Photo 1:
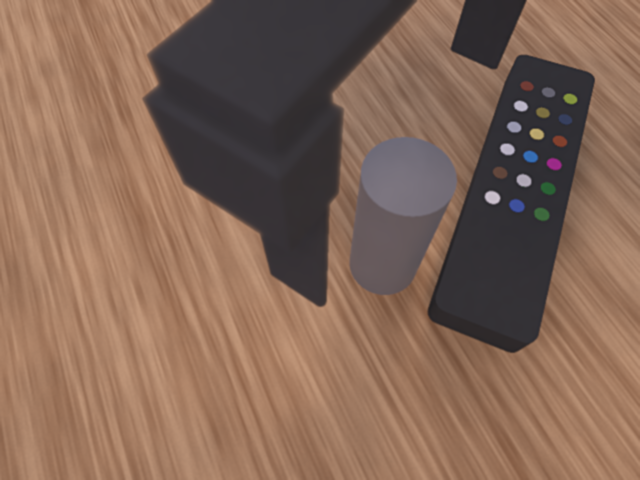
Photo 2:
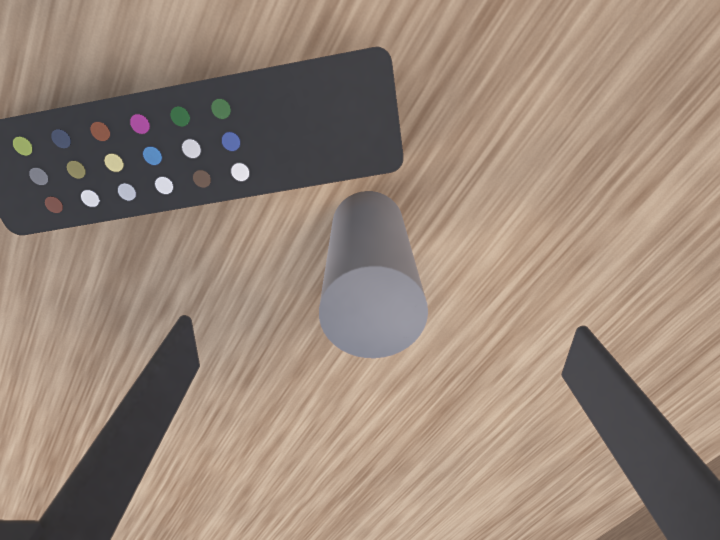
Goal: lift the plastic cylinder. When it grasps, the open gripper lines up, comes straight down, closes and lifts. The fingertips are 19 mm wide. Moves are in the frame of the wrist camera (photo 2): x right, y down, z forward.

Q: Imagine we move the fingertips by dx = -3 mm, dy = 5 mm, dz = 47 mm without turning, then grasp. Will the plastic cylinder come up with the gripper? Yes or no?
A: No

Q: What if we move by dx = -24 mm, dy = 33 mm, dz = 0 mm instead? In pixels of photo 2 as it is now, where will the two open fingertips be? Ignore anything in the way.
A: [113, 459] and [486, 466]

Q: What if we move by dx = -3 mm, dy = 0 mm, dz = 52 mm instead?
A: [240, 320] and [499, 327]
